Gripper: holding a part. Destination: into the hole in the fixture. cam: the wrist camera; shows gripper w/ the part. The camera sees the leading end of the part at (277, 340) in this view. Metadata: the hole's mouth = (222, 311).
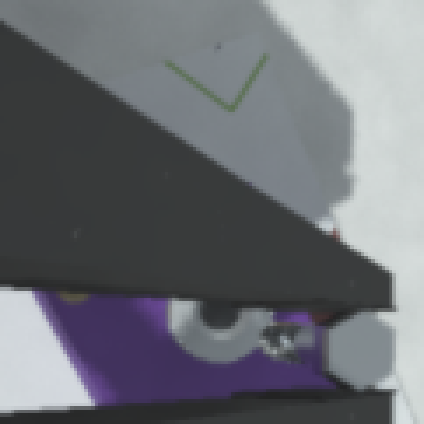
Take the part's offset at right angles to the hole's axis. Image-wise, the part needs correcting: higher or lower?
Higher
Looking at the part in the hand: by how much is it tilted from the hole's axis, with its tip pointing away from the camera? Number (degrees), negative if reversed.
6
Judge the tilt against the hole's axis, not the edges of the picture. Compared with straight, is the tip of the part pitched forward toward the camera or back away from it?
The tip is pitched back away from the camera.
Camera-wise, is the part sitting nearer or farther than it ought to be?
farther
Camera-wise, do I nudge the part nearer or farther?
nearer
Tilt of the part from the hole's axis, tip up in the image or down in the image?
down
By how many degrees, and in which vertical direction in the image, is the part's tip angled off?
3° down
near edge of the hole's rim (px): (202, 304)
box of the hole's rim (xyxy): [201, 290, 243, 332]
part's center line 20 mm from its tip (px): (306, 344)
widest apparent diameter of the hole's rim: 42 px
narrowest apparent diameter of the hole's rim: 41 px
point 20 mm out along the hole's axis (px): (252, 320)
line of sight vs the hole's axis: 17°
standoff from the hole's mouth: 12 mm
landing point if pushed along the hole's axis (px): (258, 334)
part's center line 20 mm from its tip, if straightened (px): (314, 353)
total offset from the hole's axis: 10 mm
